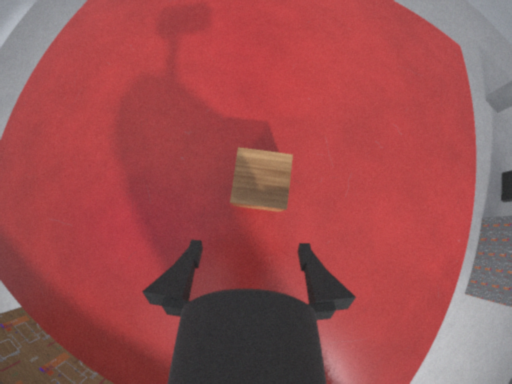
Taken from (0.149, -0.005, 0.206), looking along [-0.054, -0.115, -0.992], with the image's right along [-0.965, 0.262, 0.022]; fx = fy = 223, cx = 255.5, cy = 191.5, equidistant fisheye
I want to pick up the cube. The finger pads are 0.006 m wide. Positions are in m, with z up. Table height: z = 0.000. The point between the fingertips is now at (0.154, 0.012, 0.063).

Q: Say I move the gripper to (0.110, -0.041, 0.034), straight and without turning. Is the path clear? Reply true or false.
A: false
